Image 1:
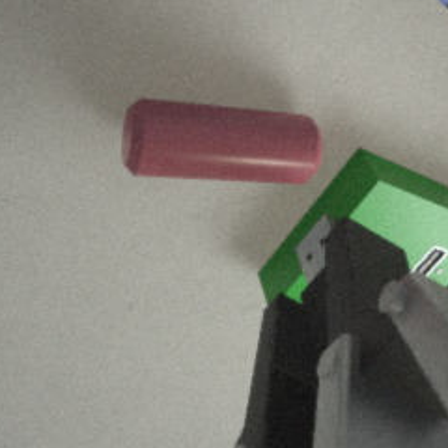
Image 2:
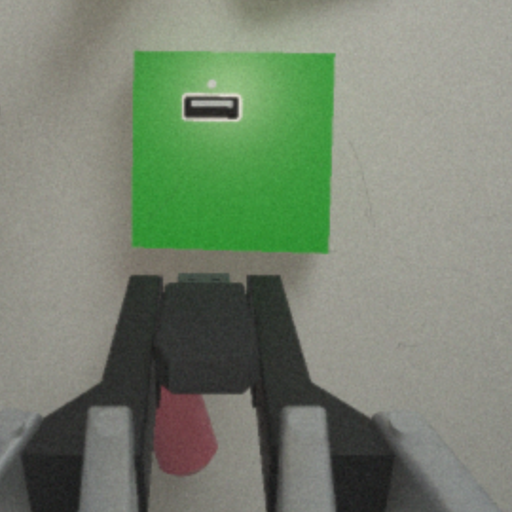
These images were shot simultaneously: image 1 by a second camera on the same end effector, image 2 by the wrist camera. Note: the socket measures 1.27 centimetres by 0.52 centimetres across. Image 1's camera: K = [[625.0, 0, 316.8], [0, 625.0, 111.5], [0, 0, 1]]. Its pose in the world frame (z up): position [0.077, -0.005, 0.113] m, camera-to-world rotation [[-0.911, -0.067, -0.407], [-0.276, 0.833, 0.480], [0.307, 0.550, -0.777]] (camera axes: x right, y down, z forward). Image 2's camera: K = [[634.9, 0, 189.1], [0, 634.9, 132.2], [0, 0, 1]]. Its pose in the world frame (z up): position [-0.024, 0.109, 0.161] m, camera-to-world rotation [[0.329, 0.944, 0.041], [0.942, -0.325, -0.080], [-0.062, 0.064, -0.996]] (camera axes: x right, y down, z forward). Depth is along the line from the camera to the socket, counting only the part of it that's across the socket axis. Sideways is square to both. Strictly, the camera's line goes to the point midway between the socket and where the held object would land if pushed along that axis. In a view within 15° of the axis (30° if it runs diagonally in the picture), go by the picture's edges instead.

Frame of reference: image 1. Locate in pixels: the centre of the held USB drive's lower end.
[316, 233]
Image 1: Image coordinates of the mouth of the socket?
[426, 266]
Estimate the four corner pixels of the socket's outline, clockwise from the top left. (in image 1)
[434, 247], [447, 252], [417, 283], [404, 280]
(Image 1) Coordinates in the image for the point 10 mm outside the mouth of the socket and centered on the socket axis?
[443, 294]
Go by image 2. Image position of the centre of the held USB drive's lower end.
[203, 282]
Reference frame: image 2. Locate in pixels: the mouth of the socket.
[211, 107]
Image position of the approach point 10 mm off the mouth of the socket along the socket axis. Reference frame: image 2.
[210, 108]
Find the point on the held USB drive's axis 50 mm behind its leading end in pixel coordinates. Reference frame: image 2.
[207, 377]
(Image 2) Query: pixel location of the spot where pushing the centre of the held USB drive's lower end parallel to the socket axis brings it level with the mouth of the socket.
[204, 279]
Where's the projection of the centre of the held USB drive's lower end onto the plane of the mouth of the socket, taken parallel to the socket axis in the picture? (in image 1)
[313, 226]
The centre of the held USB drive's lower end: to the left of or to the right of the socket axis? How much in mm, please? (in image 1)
Left, 20 mm
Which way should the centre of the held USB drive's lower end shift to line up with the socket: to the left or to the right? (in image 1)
Right
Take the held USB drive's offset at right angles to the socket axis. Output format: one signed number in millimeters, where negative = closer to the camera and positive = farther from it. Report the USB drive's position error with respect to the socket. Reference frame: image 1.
-35
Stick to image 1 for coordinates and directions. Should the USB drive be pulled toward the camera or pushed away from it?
pushed
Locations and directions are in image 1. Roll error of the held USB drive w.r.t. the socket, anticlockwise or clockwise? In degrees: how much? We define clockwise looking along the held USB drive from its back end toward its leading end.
Anticlockwise, 2°
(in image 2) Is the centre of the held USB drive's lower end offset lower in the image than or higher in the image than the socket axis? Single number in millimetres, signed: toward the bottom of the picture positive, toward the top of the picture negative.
41
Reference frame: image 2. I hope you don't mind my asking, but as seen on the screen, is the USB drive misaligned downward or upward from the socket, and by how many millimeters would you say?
Downward, 41 mm
